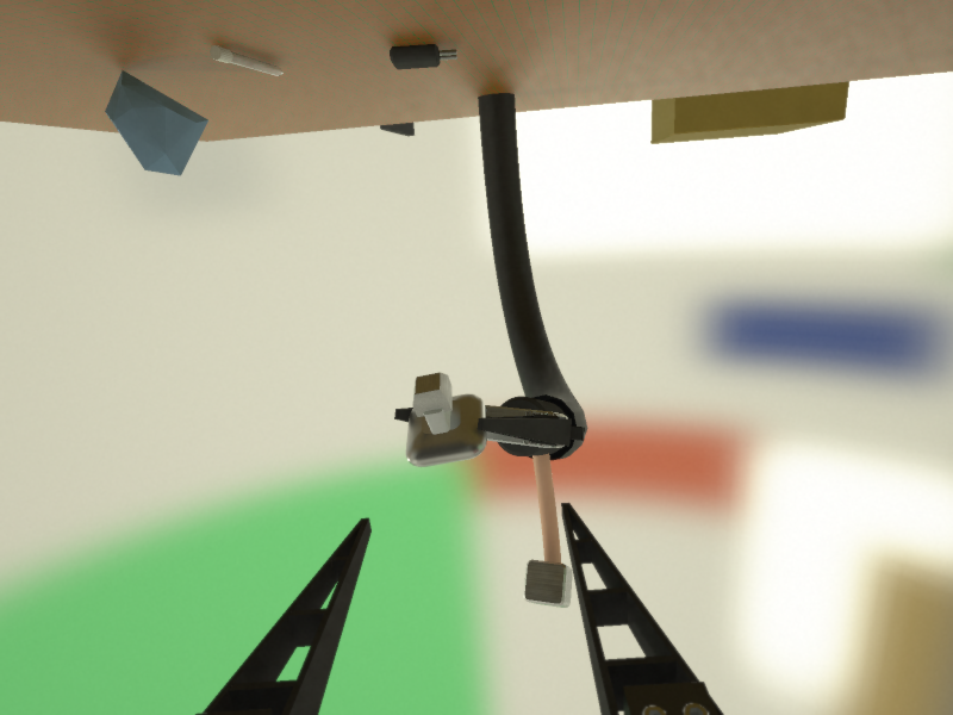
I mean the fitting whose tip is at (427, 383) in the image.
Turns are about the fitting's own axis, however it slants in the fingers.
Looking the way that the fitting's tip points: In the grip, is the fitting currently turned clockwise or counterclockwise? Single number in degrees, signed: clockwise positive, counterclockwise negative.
22
